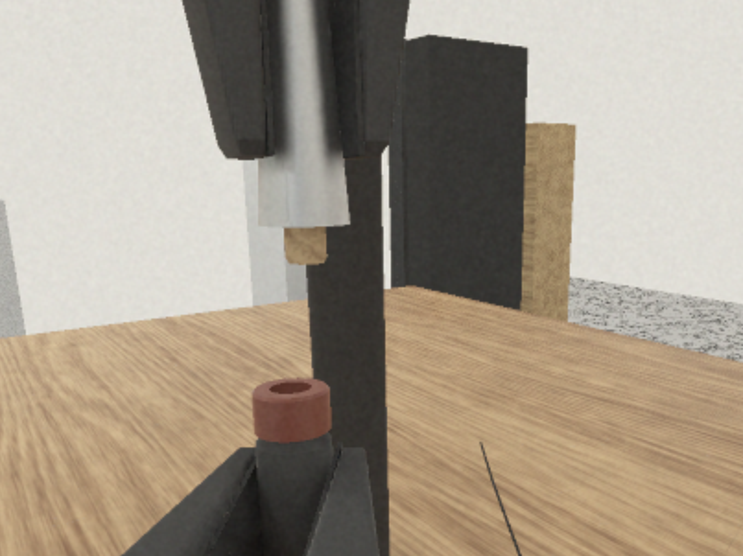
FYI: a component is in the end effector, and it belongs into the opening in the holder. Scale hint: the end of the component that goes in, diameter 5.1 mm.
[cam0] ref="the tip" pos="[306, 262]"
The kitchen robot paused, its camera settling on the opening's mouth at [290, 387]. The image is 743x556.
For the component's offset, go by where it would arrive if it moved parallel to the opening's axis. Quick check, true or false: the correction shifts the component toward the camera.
False
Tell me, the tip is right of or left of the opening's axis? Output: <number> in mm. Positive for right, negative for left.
3
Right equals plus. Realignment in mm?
-3 mm
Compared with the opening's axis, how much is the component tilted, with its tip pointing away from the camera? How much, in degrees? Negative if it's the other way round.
0
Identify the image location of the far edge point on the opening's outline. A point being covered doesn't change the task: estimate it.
[290, 381]
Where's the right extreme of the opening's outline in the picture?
[311, 386]
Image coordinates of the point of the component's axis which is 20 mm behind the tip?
[297, 93]
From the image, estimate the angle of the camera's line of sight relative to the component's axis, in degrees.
84
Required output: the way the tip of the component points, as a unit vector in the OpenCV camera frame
[0.01, 0.97, 0.23]
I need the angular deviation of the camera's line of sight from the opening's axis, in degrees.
74
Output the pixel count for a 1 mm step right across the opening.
7.7
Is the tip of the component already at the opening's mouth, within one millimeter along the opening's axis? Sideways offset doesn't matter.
no
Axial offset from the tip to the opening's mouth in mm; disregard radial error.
17 mm
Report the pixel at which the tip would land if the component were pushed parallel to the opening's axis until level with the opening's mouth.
[313, 389]
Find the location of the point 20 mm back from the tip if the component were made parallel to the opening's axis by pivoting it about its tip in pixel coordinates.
[297, 93]
